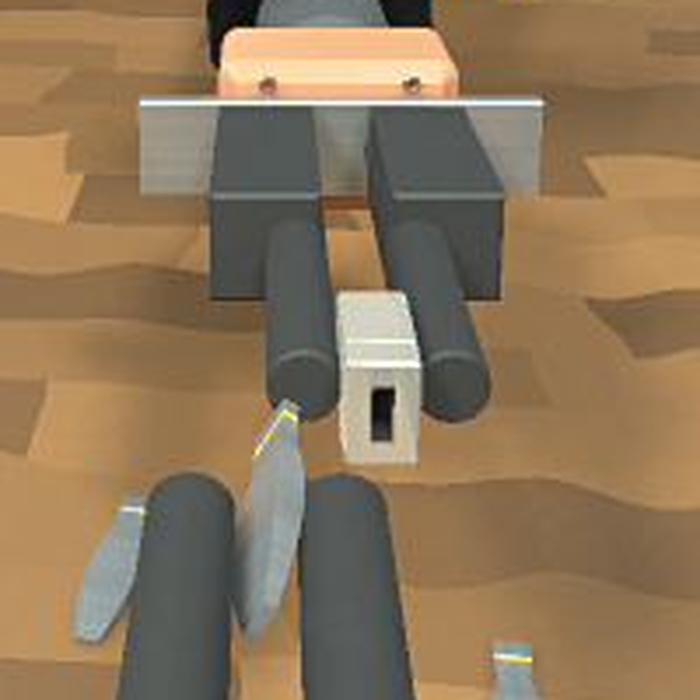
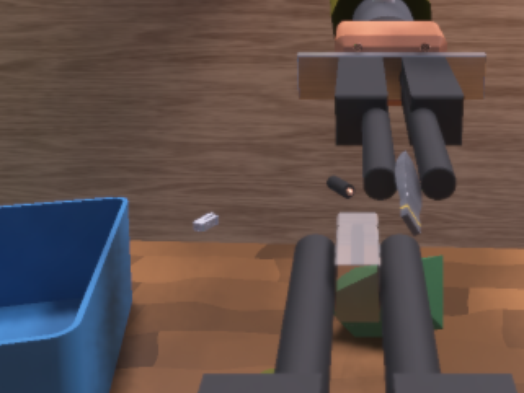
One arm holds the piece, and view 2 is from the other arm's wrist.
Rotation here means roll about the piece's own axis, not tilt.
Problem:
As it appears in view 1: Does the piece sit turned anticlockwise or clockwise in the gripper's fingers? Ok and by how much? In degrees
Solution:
31° clockwise

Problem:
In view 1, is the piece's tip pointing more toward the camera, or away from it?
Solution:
away
